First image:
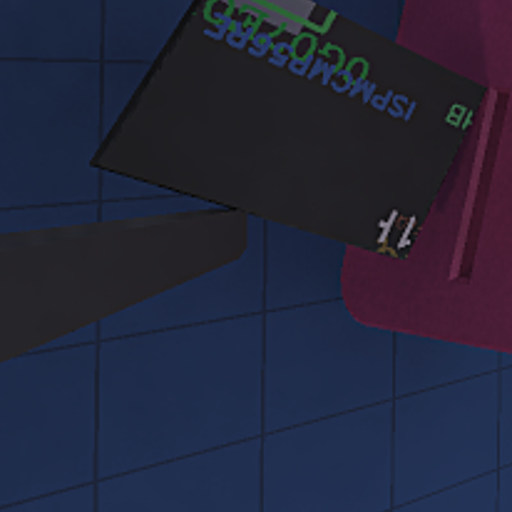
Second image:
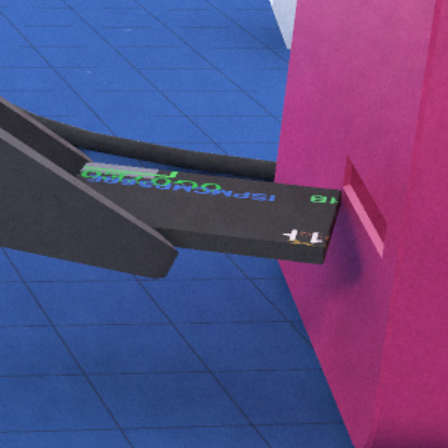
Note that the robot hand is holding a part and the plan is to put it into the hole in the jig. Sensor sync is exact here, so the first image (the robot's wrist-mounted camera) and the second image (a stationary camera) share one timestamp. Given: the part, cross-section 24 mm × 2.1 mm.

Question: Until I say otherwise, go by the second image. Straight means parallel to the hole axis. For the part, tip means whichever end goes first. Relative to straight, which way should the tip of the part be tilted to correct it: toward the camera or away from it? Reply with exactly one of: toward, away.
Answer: away

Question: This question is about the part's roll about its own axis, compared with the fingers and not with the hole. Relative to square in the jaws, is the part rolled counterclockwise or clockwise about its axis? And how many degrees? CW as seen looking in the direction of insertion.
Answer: 0 deg

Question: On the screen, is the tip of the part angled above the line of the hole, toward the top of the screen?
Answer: No
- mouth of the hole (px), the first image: [480, 182]
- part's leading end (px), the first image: [443, 170]
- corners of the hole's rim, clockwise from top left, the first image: [492, 91], [506, 91], [466, 278], [452, 276]
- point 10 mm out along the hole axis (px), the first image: [402, 173]
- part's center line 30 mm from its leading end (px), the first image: [182, 66]
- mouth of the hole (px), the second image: [363, 204]
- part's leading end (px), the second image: [333, 226]
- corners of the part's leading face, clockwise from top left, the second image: [342, 190], [340, 206], [323, 264], [325, 247]
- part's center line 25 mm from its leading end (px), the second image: [123, 201]
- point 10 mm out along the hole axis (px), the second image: [278, 199]
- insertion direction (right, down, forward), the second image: [1.00, 0.06, 0.00]
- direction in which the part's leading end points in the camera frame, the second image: [0.96, 0.13, -0.23]
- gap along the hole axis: 3 mm
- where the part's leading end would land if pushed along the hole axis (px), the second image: [358, 227]
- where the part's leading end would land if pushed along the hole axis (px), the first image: [466, 173]

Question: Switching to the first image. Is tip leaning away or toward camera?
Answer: toward

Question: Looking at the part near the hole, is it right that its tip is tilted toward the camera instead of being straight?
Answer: Yes
